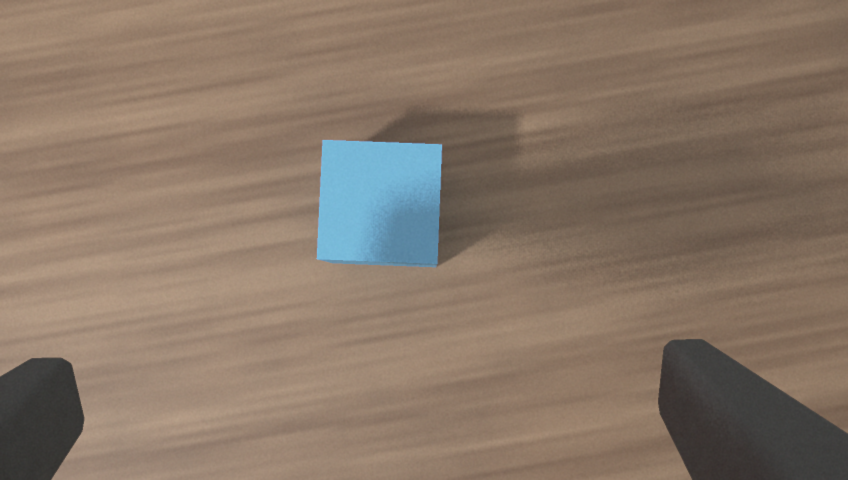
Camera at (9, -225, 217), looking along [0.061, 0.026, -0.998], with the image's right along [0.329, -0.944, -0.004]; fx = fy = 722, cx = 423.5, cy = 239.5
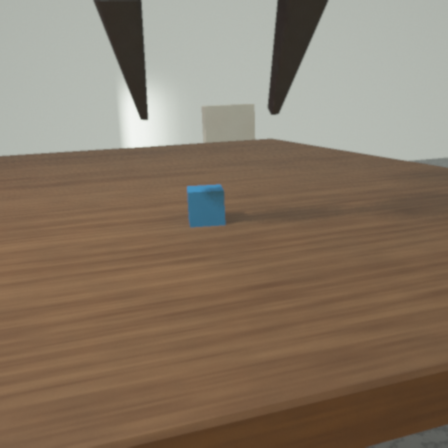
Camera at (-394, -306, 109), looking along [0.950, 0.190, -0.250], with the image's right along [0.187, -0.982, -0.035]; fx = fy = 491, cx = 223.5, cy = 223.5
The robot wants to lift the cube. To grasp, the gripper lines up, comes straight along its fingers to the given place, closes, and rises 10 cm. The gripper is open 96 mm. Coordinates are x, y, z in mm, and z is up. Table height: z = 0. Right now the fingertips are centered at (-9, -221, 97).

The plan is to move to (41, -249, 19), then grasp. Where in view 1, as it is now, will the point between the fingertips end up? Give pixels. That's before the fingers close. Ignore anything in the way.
(545, 208)

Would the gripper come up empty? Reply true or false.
true
